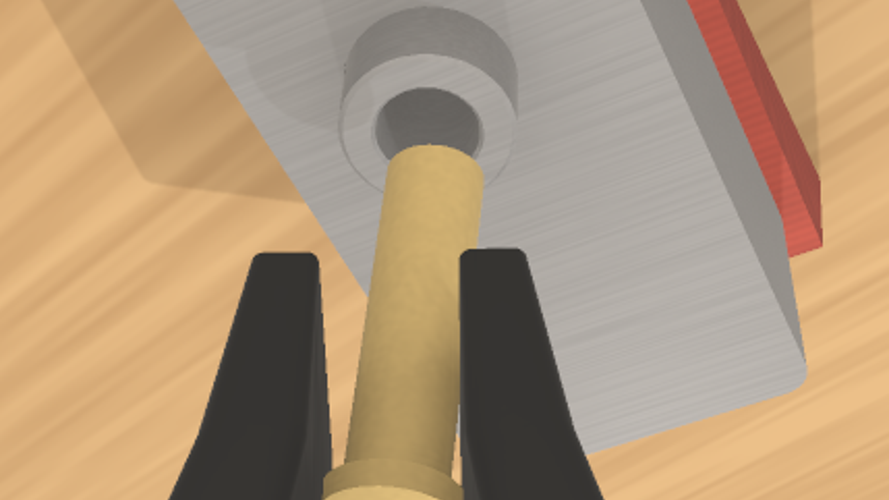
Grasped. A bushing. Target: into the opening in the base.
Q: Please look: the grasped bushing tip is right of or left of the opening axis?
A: Right
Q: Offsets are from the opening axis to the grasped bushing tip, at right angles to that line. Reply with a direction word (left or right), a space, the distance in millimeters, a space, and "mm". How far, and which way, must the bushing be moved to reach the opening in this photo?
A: left 0.8 mm
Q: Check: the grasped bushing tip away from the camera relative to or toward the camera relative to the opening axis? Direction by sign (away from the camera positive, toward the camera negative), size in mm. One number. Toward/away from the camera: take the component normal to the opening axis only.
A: -1.4
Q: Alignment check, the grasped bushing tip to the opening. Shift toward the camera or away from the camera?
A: Away
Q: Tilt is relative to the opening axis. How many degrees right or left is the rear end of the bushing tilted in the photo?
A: 3° left.
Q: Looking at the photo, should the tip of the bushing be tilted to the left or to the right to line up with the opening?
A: To the left.
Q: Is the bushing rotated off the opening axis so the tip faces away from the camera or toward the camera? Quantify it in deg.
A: Toward, 15°
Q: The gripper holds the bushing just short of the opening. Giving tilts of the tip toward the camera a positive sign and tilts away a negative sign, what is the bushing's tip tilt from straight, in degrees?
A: +15°
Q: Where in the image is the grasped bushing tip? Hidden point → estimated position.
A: [435, 176]
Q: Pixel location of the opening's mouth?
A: [427, 134]
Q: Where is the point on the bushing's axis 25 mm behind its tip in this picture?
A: [397, 471]
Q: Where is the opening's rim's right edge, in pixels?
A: [479, 138]
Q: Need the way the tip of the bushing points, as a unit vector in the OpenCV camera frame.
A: [0.10, -0.85, 0.52]
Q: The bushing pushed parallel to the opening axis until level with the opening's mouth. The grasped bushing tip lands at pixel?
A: [438, 120]
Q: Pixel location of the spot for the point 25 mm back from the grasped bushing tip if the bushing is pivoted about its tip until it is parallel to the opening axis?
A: [421, 412]
